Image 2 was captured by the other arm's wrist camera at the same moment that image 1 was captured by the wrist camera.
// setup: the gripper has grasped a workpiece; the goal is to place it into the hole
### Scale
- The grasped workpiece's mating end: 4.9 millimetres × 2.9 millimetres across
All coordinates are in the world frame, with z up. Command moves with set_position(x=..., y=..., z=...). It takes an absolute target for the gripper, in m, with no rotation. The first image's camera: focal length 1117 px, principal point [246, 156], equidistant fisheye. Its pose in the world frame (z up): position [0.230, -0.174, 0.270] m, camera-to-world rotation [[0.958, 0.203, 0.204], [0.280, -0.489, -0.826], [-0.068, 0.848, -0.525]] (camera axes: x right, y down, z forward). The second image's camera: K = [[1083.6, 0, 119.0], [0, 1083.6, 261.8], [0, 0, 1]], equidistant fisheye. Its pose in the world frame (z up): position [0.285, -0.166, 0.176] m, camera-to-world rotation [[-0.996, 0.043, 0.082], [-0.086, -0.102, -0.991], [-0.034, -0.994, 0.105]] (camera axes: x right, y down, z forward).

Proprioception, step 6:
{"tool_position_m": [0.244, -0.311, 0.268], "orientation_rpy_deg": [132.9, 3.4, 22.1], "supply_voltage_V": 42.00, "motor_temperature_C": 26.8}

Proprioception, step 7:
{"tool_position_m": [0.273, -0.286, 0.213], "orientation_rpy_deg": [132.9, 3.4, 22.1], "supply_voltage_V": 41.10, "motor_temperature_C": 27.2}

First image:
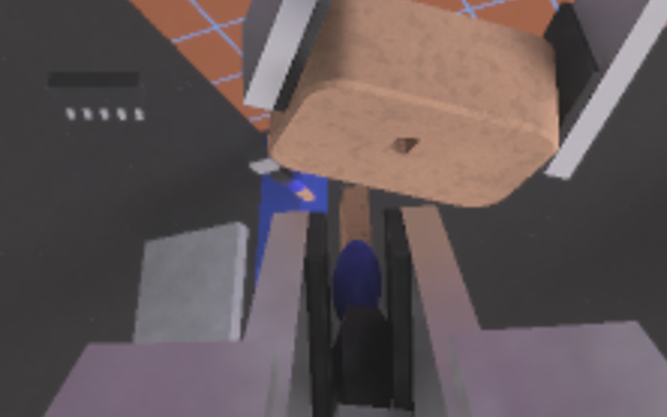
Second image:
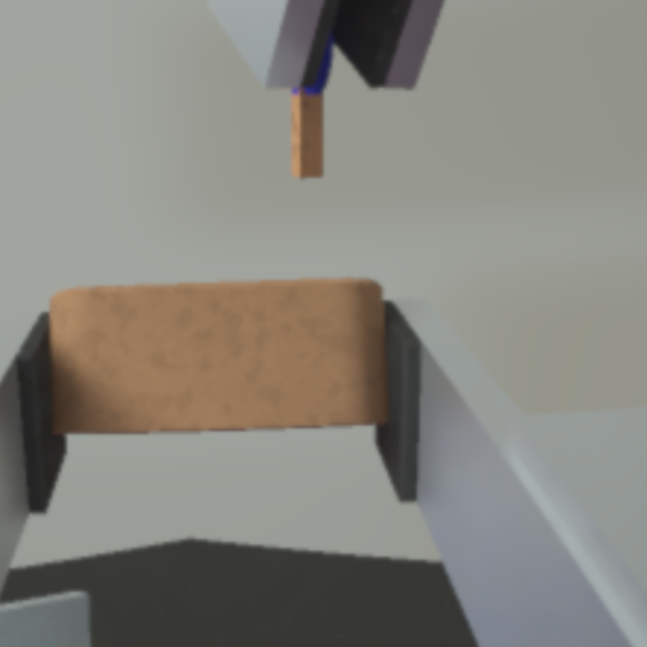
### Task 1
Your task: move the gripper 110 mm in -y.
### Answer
set_position(x=0.273, y=-0.396, z=0.213)

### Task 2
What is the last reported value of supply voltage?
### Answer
41.10 V
